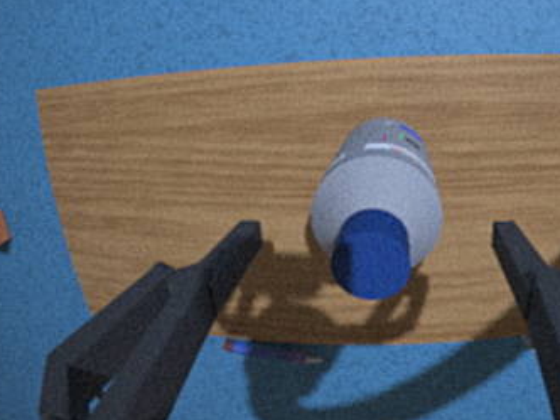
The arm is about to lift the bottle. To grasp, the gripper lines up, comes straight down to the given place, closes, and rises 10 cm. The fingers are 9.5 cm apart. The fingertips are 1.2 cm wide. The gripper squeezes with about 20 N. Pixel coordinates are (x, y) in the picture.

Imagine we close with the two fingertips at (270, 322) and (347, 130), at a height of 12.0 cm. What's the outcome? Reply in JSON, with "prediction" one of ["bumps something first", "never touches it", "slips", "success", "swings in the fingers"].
{"prediction": "never touches it"}
